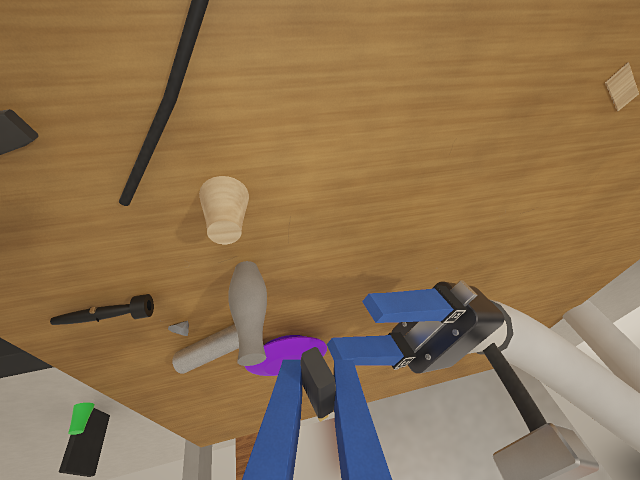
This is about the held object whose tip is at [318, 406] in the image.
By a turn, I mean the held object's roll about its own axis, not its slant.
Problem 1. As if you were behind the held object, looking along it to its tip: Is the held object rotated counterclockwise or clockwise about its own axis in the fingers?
counterclockwise
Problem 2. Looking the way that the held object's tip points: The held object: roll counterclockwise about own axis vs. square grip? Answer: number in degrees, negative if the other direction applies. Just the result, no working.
28
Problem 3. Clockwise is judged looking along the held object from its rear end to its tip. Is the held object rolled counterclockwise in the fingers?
yes
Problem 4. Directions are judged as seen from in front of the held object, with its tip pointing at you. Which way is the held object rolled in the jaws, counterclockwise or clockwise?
clockwise
